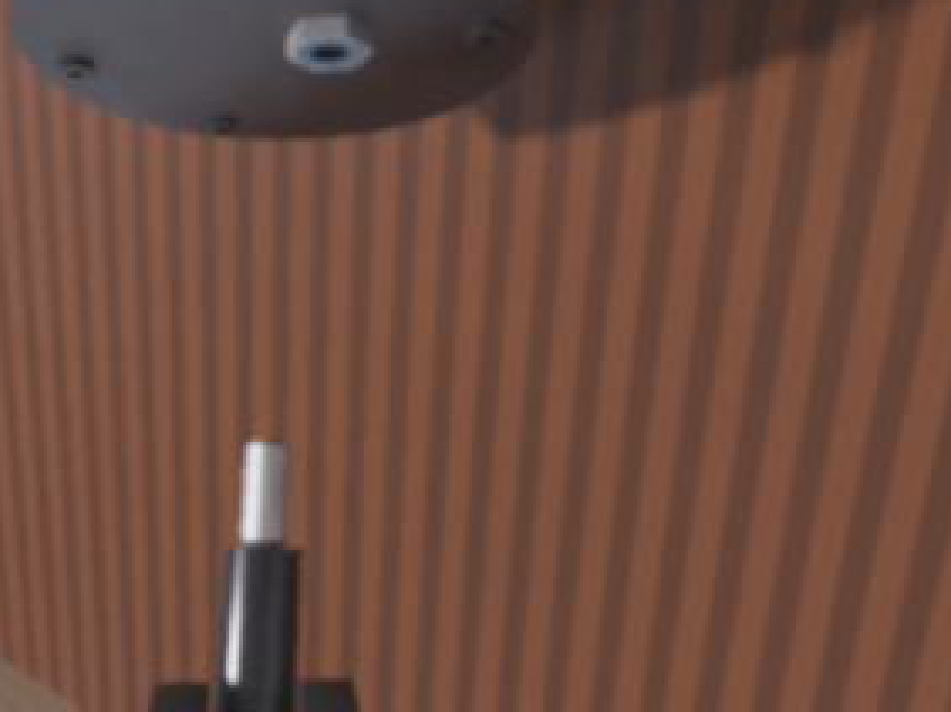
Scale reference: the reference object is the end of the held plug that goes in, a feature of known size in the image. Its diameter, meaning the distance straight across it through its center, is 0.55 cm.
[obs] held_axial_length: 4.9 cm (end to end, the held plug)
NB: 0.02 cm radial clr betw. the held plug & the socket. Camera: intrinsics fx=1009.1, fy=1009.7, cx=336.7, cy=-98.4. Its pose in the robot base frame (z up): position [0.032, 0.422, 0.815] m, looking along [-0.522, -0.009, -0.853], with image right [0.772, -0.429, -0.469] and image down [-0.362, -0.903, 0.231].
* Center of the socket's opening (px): (329, 53)
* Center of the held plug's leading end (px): (269, 440)
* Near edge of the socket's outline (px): (330, 45)
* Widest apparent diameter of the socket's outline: 40 px
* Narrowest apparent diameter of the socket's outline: 17 px
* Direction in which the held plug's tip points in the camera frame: [0.02, -0.83, 0.56]

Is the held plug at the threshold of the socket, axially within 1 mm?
No
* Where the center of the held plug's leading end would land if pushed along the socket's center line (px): (277, 59)

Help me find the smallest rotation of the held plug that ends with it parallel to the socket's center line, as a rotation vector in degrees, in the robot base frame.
[1, 1, 1]

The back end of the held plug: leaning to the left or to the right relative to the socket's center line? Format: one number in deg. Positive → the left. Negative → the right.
2

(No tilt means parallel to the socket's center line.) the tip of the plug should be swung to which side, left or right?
left

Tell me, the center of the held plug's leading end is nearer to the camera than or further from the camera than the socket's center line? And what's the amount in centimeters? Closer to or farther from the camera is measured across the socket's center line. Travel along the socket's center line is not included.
Further, 0.21 cm

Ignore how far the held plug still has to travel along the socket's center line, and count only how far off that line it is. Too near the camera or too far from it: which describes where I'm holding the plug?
Too far from it.
